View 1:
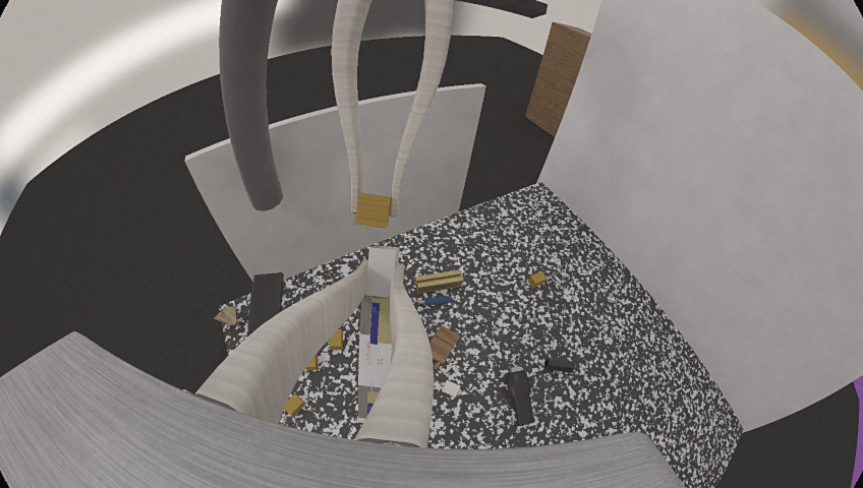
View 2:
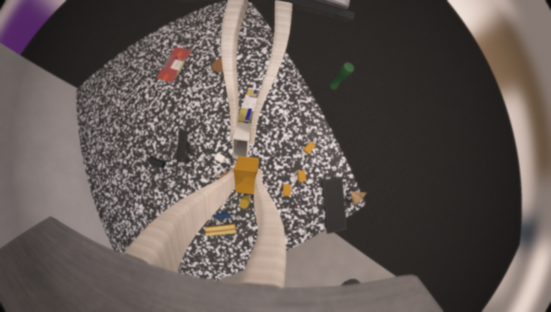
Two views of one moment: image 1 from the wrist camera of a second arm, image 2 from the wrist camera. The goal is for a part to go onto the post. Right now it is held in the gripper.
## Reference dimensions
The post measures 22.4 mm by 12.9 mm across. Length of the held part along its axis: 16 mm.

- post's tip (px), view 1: (385, 247)
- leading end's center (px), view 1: (372, 224)
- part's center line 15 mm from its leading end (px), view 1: (376, 197)
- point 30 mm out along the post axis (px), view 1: (391, 189)
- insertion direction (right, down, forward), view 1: [-0.10, 0.99, 0.04]
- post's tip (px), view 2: (240, 149)
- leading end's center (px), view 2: (248, 168)
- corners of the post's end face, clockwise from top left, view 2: (232, 137), (248, 140), (246, 159), (232, 157)
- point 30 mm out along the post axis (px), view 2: (233, 176)
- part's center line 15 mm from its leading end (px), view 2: (245, 181)
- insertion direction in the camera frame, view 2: [0.04, -0.68, 0.73]
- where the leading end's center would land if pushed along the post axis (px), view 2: (250, 159)
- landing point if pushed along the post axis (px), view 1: (370, 244)
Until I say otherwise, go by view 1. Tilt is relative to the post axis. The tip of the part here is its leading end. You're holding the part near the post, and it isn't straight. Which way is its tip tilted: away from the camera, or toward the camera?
away
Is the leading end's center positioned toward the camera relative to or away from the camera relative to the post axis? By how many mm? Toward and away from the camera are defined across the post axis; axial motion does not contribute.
away, 11 mm
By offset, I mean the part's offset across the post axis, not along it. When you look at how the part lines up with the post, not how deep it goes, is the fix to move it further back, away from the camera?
No
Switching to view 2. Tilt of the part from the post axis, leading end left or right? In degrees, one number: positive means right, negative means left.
3.5
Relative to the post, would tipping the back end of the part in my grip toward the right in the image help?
Yes
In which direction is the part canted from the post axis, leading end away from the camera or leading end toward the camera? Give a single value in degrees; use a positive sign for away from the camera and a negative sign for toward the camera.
3.7
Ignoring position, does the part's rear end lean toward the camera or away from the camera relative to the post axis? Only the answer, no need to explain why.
toward
